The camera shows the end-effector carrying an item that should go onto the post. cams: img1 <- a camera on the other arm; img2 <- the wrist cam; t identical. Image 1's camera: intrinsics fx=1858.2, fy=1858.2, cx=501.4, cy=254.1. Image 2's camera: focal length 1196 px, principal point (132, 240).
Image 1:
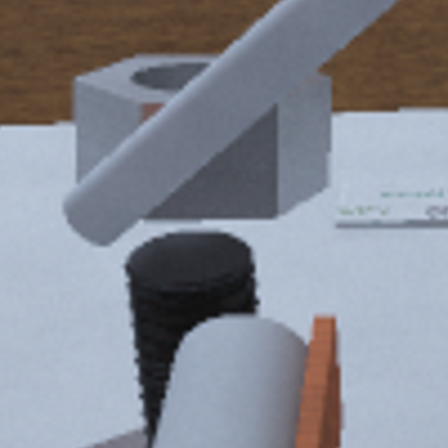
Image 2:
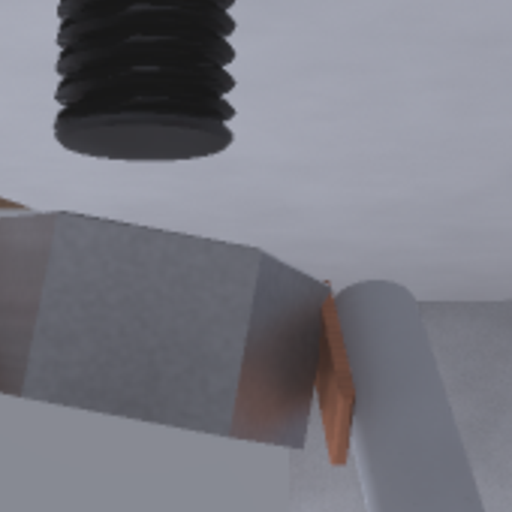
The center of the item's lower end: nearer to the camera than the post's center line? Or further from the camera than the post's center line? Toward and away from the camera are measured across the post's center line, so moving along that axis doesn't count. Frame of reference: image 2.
nearer
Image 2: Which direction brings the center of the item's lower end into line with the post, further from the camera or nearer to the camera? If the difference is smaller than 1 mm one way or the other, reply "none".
further
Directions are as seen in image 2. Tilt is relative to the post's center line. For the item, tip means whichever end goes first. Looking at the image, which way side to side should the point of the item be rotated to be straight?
Left
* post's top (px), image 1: (189, 255)
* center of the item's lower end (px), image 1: (205, 190)
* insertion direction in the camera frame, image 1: [0.02, 0.89, 0.45]
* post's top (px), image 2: (143, 144)
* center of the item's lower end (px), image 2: (154, 250)
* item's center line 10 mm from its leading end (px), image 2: (136, 346)
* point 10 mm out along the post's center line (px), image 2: (142, 236)
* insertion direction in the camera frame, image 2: [0.02, -0.99, 0.13]
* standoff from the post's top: 12.1 mm
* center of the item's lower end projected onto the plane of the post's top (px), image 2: (156, 135)
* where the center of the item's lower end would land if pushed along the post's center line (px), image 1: (212, 262)
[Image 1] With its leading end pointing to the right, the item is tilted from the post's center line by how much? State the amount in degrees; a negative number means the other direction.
-5
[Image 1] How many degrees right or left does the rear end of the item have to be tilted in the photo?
5° left.
